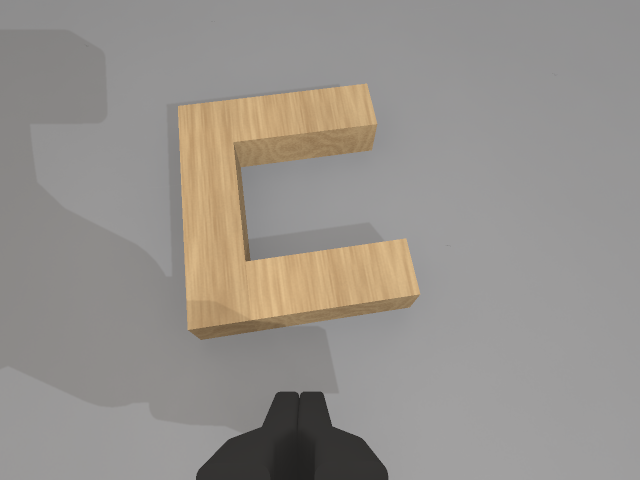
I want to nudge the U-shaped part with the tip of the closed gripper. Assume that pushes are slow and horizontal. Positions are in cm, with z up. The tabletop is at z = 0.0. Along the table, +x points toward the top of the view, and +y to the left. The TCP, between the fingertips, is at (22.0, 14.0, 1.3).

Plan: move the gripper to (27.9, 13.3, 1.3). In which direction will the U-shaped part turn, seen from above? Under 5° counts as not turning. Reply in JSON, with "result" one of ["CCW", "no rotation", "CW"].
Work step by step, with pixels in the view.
The push goes from (299, 428) to (321, 255).
In the view, it goes mostly up.
The center of mass is at (271, 205). Projected to the push's height, it's at (270, 200).
The push's line passes right of the center of mass.
Pushing up, right of the center of mass, turns it counterclockwise.
Answer: {"result": "CCW"}

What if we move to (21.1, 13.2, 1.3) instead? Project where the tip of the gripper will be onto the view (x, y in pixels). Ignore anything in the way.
(326, 459)

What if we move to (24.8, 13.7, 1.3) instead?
(312, 339)

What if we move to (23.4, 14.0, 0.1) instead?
(301, 386)
